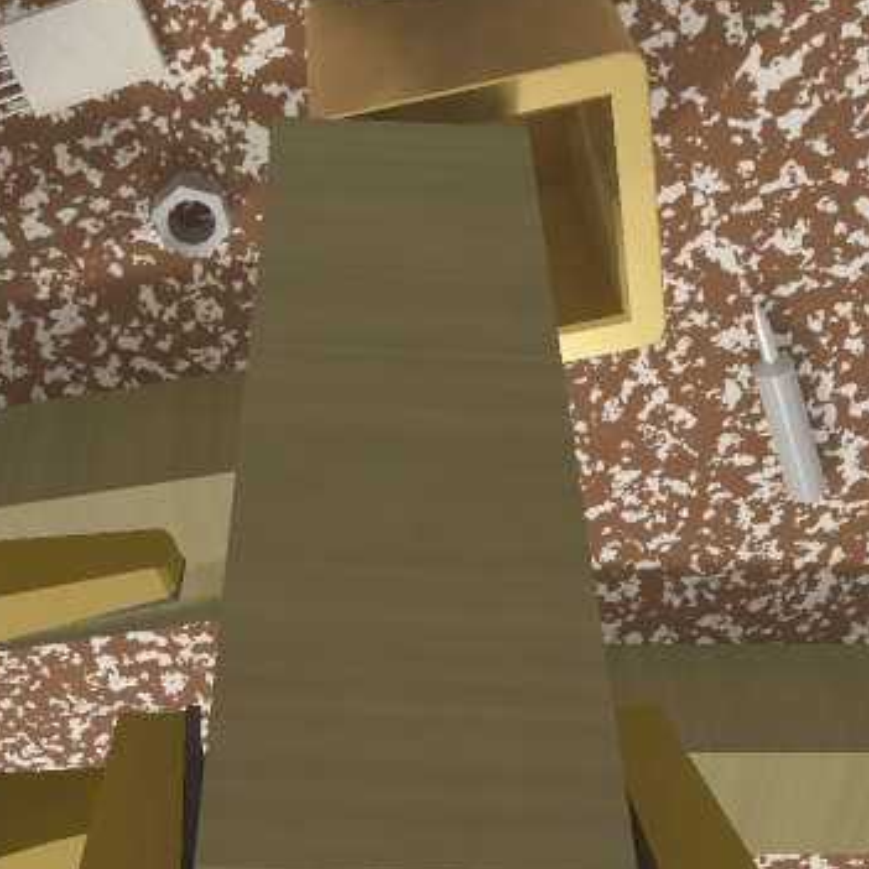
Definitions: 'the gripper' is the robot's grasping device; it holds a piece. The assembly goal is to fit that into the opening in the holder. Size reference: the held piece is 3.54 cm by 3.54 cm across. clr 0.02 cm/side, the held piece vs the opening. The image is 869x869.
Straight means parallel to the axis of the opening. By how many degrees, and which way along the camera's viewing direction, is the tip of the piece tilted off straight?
5° toward the camera
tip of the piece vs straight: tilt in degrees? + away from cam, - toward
-5°
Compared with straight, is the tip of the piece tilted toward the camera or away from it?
The tip is tilted 5° toward the camera.
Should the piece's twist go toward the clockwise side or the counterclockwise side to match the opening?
counterclockwise
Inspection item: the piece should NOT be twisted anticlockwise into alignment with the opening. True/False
False
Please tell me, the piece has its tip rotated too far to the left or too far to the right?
Too far to the right.
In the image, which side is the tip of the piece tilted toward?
Right
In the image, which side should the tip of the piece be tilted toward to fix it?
Left
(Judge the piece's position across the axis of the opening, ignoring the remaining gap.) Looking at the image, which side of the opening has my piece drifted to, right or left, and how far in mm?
Left, 15.2 mm
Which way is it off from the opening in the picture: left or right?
Left
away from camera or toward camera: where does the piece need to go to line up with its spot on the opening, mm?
away from camera, 7.0 mm
